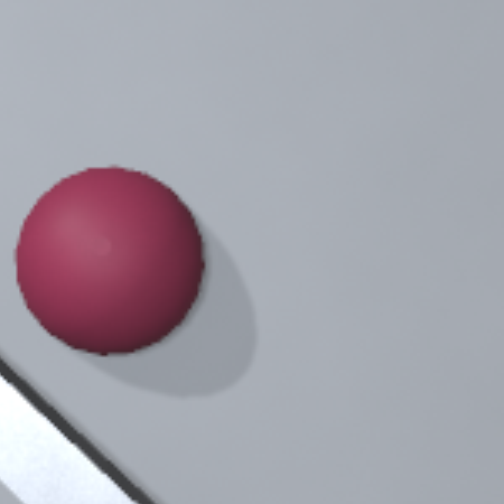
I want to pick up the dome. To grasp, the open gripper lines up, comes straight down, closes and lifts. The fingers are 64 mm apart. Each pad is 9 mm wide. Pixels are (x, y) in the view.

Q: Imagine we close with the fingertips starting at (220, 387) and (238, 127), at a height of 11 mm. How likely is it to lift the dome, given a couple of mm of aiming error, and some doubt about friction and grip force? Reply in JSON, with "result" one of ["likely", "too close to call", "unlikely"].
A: {"result": "unlikely"}
